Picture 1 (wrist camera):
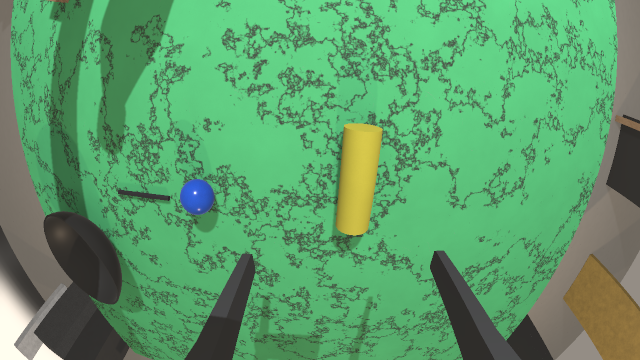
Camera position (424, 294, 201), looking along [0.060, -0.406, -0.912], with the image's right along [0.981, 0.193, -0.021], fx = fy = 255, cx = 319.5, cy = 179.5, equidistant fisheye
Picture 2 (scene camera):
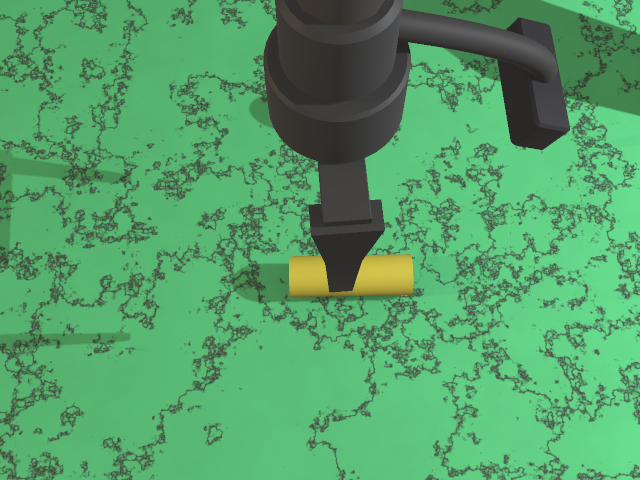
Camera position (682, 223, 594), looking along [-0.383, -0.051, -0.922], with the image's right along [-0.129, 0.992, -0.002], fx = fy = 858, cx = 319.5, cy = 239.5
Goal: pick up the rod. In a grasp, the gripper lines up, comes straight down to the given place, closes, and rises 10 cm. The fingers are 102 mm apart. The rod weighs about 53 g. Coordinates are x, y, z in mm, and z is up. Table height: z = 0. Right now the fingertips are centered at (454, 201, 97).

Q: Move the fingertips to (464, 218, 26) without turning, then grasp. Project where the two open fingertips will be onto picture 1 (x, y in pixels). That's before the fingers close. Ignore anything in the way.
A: (290, 184) and (419, 183)

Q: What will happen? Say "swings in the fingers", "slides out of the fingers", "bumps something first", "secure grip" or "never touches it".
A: slides out of the fingers

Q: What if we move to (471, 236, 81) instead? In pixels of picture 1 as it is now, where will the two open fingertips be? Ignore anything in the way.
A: (295, 201) and (468, 198)

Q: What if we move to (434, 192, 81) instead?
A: (230, 247) and (391, 249)

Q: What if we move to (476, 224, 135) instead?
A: (290, 294) and (511, 274)

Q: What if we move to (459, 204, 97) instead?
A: (262, 259) and (440, 255)

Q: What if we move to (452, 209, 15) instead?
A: (276, 185) and (400, 184)

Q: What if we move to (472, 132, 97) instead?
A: (275, 329) and (411, 325)

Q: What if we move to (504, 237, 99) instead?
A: (358, 227) and (520, 217)
